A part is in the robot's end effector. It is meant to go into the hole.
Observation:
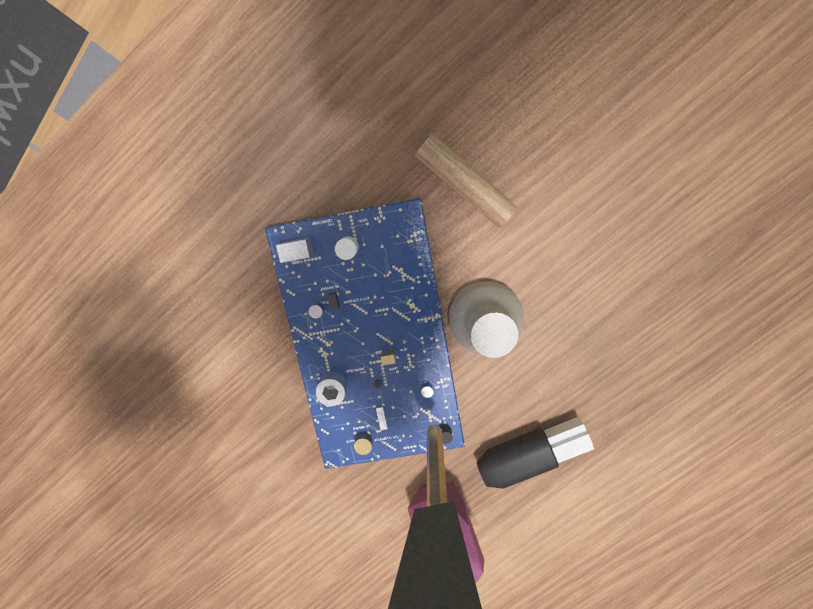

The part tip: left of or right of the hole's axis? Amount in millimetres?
Right, 40.0 mm
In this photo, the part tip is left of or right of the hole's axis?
Right
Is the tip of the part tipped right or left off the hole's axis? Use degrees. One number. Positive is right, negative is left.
+1.2
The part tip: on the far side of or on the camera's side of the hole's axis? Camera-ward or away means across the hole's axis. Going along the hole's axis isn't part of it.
Far side
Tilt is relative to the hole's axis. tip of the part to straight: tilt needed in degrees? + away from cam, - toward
-2.6°
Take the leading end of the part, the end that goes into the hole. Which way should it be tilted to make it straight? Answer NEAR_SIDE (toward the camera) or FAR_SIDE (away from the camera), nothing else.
NEAR_SIDE
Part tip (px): (434, 430)
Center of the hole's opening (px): (330, 392)
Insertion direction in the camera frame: [0.02, -0.24, 0.97]
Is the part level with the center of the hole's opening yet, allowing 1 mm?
No
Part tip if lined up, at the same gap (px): (326, 402)
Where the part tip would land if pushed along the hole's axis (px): (433, 420)
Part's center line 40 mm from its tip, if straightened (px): (438, 496)
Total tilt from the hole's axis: 2.9°
